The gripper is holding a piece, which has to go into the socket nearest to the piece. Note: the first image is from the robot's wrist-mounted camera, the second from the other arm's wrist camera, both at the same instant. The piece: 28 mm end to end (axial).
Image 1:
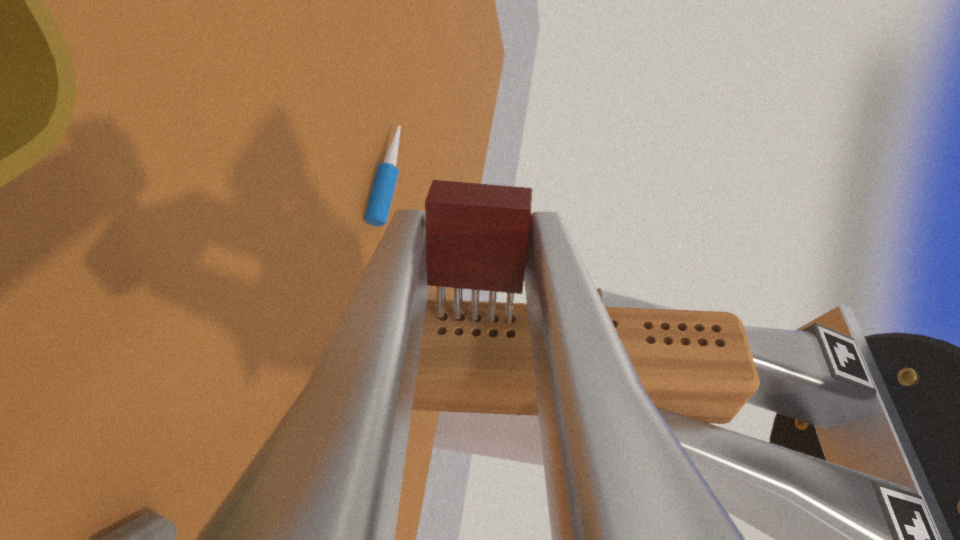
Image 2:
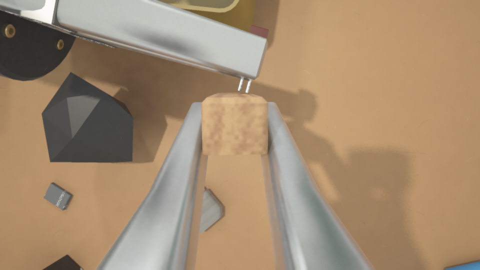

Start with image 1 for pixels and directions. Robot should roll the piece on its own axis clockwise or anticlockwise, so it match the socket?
anticlockwise
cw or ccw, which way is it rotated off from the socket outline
cw
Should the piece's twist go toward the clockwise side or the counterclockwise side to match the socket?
counterclockwise
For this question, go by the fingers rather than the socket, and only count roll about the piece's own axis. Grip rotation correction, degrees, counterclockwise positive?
+5°
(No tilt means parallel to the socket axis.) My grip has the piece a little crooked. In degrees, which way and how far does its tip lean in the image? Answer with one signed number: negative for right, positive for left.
2°
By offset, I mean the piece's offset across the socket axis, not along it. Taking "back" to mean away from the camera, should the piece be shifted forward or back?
forward
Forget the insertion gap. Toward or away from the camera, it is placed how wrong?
Too far away from the camera
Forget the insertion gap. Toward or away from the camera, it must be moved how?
Toward the camera
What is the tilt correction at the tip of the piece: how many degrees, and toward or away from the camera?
16° away from the camera
